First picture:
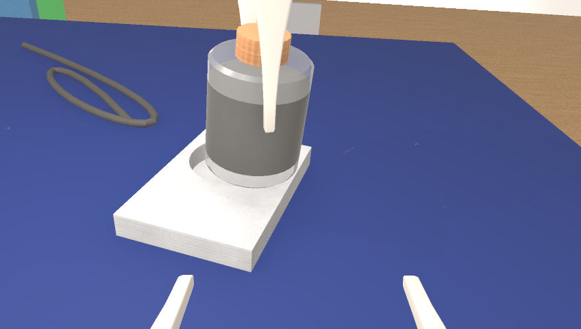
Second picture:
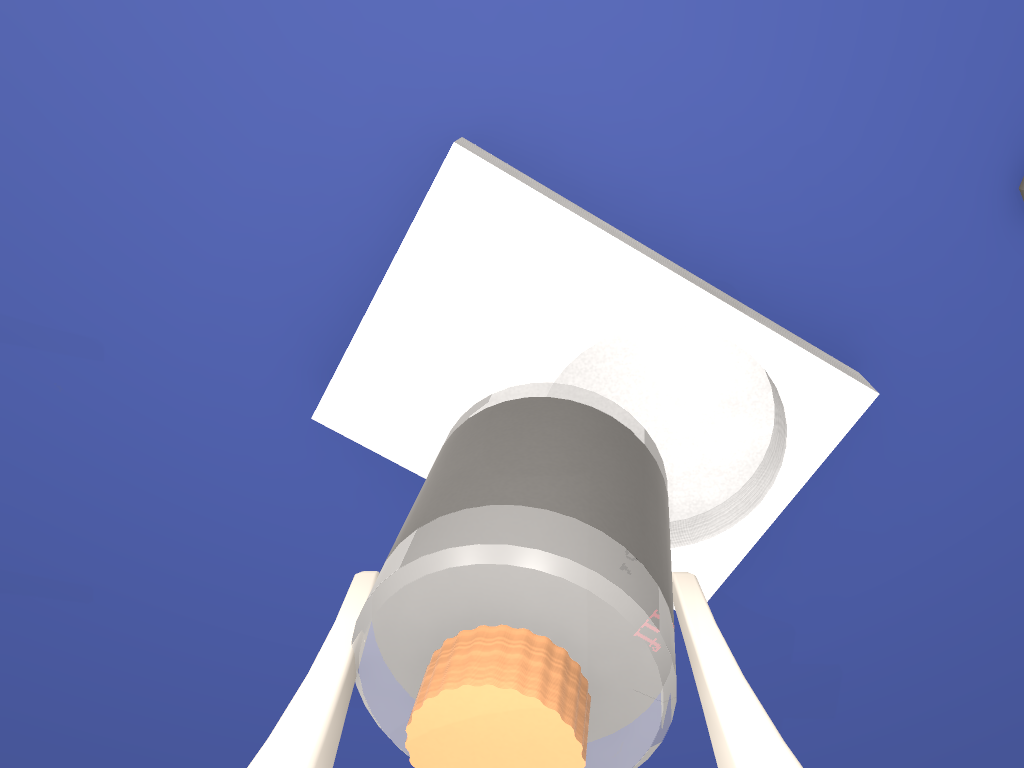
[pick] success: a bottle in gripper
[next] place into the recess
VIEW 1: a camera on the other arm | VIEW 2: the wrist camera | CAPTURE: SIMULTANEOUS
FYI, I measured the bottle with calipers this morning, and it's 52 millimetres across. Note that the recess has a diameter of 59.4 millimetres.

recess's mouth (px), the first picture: [237, 159]
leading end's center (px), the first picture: [251, 161]
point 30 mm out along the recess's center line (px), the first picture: [238, 115]
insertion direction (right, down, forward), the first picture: [-0.07, 0.86, 0.51]
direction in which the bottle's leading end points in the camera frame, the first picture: [-0.13, 0.81, 0.57]
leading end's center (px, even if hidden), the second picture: [551, 483]
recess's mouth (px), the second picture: [659, 443]
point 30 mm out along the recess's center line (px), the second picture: [675, 507]
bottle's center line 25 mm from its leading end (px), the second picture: [537, 548]
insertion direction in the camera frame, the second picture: [0.07, -0.37, 0.93]
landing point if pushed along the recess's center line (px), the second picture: [552, 456]
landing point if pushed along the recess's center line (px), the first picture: [251, 181]
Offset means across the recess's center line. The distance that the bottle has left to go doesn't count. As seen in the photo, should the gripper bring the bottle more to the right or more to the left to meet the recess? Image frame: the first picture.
It should bring it more to the left.
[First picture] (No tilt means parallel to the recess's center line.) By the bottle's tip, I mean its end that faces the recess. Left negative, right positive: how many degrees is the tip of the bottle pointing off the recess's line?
-3°
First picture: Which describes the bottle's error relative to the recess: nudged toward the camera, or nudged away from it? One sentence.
It's nudged toward the camera.
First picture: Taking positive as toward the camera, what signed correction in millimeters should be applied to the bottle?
-24.7 mm
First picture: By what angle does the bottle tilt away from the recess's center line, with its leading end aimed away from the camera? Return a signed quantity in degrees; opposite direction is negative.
5
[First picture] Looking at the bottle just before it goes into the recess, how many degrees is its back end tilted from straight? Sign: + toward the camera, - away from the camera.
+5°
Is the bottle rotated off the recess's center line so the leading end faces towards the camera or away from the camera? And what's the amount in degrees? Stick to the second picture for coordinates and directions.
2° towards
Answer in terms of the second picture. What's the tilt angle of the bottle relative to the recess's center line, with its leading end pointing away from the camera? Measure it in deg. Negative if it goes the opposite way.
-2
